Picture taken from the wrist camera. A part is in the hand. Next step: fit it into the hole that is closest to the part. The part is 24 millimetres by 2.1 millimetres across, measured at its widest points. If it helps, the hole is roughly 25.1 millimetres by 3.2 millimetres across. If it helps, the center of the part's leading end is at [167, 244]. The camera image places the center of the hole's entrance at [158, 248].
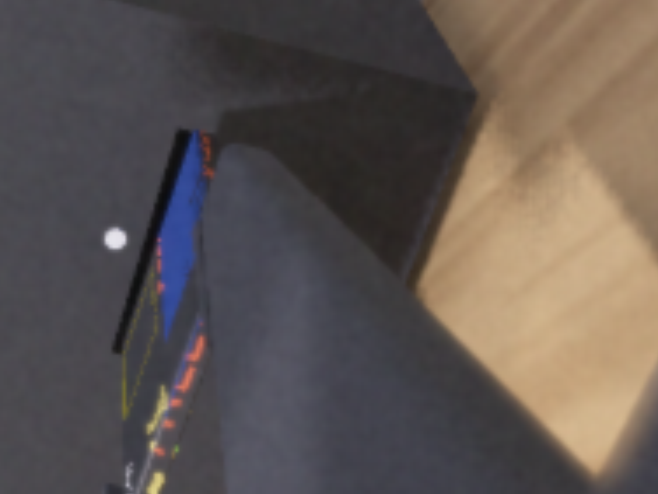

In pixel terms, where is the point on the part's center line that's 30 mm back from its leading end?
[177, 395]

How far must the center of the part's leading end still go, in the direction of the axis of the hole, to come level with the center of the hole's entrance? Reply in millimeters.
4.0 mm

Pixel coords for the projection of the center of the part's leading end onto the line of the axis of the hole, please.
[159, 264]

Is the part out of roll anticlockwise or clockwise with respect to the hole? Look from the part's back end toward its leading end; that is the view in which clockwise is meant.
clockwise

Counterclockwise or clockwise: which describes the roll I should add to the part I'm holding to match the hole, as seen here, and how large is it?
Counterclockwise, 2°.

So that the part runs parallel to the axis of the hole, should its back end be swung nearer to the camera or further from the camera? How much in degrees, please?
0°

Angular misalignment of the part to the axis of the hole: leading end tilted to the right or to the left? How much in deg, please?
0°

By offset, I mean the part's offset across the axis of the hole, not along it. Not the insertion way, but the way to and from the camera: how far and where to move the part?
2.0 mm farther from the camera

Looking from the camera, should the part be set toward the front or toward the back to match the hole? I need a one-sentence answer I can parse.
It should be set toward the back.
